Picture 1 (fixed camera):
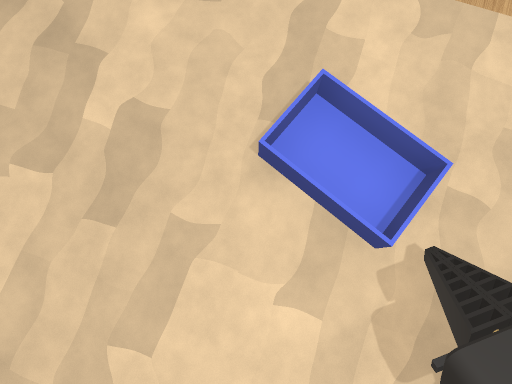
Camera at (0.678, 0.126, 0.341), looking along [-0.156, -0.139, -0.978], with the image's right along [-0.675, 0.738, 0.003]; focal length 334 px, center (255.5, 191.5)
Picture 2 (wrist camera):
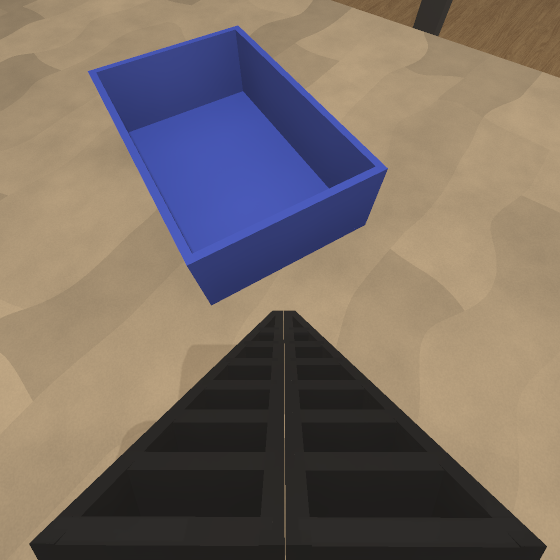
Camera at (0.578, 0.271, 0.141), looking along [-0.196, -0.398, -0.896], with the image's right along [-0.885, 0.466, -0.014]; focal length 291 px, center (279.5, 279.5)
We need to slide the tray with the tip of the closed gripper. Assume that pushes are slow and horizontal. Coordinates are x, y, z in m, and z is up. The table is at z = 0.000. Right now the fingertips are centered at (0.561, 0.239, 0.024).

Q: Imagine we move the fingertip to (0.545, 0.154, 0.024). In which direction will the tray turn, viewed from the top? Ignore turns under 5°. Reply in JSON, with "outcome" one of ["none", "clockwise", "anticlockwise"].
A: {"outcome": "none"}

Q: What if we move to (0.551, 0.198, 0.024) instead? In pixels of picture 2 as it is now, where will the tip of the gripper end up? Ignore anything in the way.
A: (262, 243)
